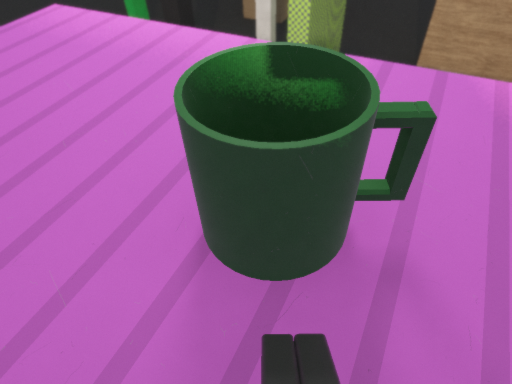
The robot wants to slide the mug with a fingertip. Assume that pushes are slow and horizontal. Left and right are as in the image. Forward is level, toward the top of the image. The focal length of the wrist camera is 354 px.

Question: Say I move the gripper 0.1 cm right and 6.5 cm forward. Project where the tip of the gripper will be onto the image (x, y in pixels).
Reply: [285, 217]

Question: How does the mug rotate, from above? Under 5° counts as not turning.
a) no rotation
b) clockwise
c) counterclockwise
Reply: a

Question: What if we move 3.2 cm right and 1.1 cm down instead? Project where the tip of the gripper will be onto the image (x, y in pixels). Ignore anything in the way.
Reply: [376, 365]

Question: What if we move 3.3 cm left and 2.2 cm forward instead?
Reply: [208, 300]
